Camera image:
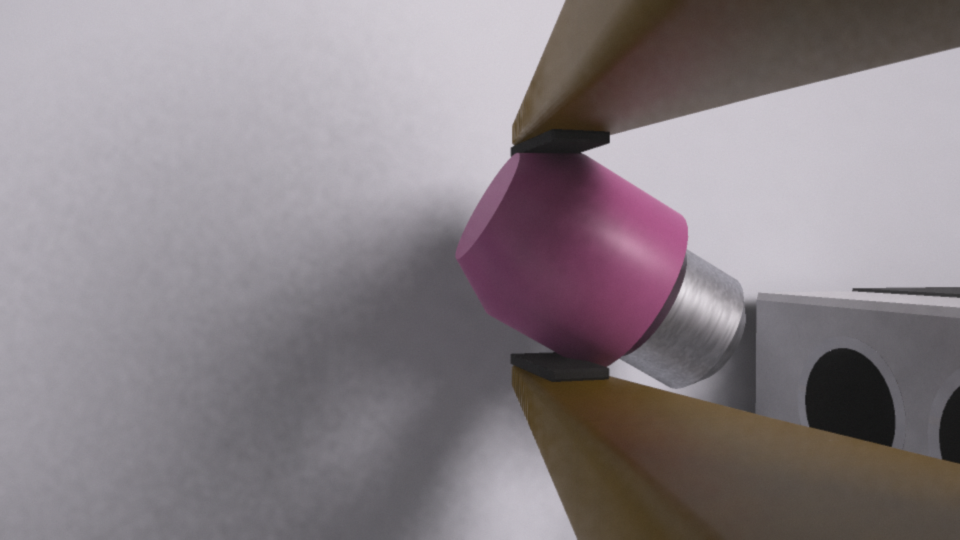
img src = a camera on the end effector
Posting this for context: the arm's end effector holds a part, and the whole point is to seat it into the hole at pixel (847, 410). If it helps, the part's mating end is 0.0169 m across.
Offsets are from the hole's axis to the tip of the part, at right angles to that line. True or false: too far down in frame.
False
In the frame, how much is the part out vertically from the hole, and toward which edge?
10.3 mm, toward the top edge
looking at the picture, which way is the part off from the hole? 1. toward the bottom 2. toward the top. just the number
2
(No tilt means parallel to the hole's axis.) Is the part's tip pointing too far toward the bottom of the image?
Yes
